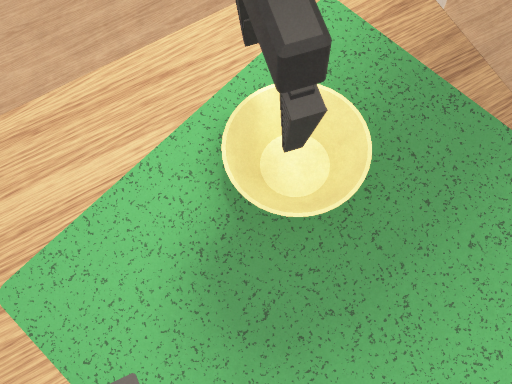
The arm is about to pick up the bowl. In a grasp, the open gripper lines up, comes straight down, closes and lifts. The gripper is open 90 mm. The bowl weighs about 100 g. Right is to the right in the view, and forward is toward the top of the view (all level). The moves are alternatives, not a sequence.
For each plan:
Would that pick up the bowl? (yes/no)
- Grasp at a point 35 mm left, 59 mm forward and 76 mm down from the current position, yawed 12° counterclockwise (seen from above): no
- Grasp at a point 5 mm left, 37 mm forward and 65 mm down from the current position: no
